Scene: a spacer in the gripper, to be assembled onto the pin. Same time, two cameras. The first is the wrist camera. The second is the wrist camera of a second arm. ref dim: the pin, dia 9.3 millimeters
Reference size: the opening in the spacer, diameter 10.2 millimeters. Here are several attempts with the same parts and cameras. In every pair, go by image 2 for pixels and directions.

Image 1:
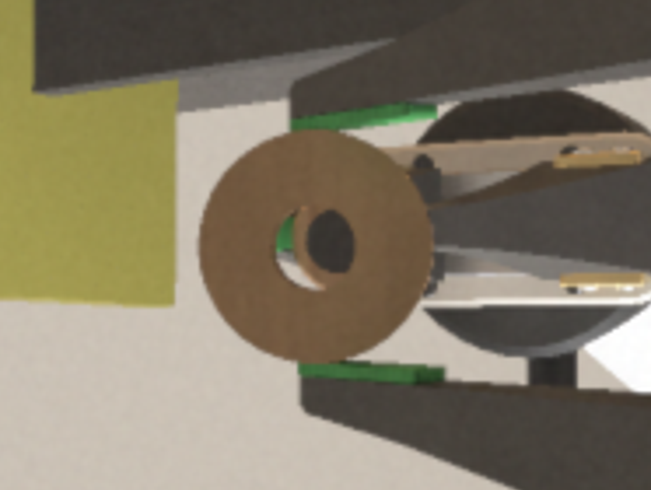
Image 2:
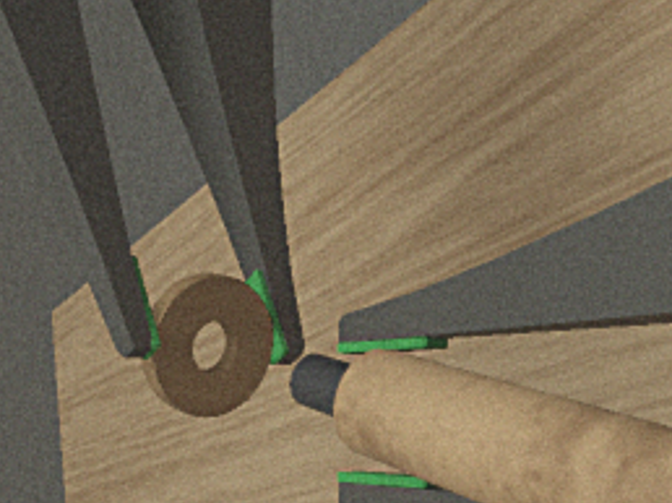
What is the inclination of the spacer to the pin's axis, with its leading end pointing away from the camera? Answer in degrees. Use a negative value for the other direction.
-1
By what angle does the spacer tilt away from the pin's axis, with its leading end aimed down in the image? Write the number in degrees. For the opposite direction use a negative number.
-1
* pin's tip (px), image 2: (311, 379)

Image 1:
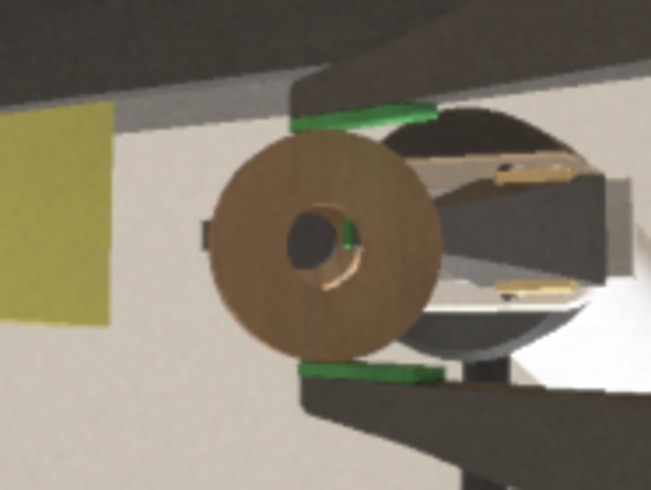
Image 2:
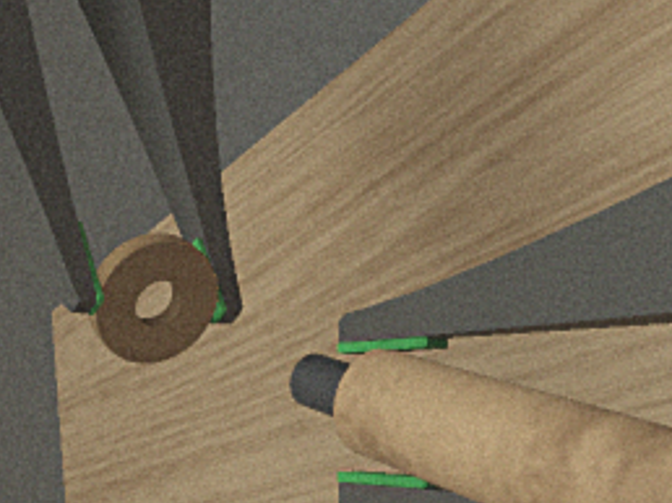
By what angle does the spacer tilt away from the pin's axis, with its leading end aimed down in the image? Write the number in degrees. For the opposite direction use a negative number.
16
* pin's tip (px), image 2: (311, 379)

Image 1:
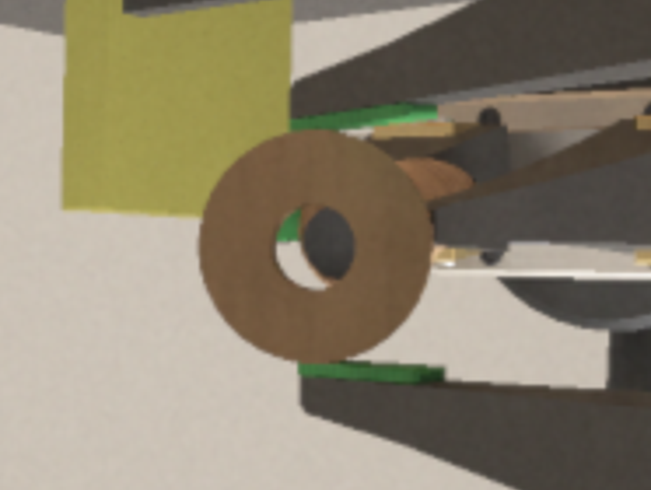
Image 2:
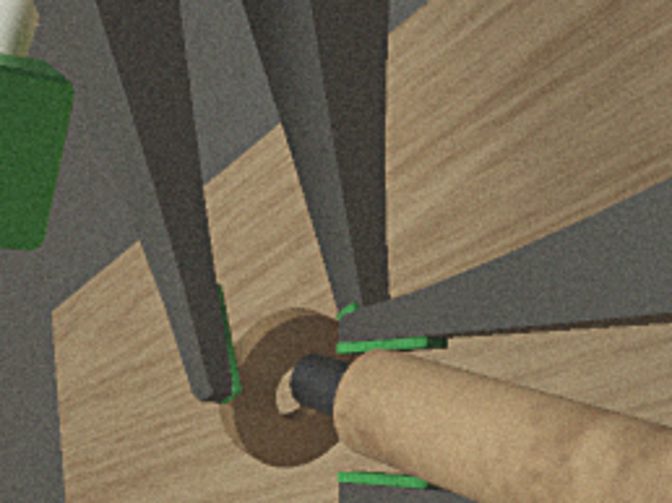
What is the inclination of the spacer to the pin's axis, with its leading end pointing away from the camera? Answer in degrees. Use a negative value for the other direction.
-3
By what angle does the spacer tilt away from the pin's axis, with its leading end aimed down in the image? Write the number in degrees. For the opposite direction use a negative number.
5
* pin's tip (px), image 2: (311, 379)

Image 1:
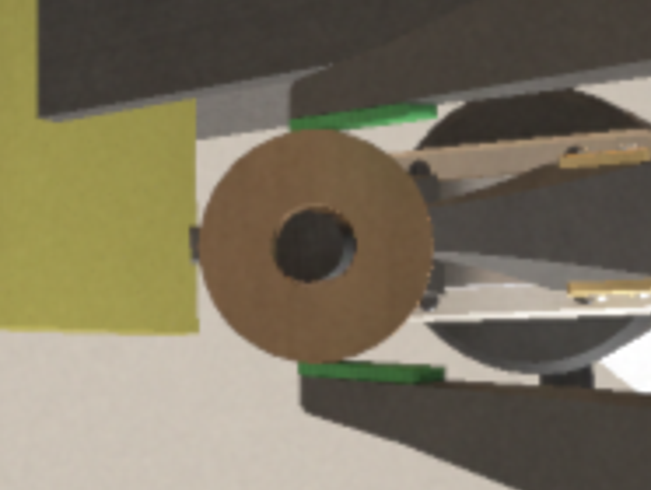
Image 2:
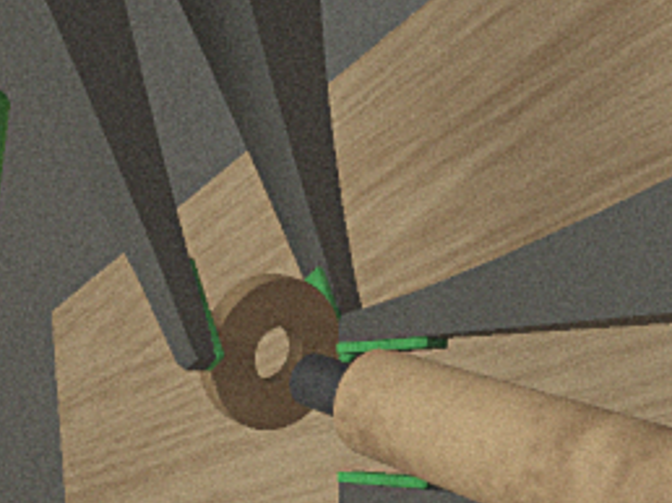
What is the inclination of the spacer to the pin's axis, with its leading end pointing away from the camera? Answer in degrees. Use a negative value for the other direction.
-3
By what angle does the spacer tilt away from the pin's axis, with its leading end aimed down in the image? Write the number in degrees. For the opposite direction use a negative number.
2
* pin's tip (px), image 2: (311, 379)

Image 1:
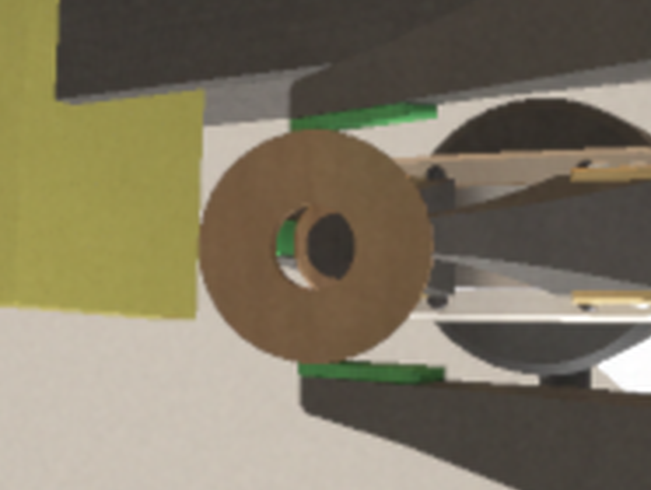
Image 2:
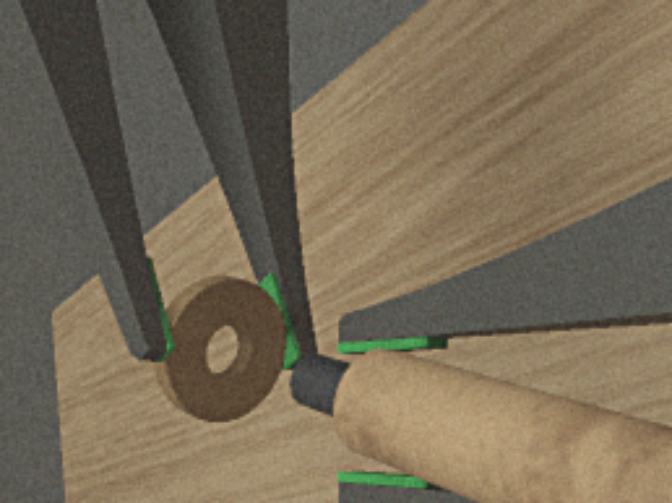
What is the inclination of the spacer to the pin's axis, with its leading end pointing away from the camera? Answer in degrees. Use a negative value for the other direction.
0
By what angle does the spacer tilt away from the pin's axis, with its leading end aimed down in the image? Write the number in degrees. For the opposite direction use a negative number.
0
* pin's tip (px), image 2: (311, 379)
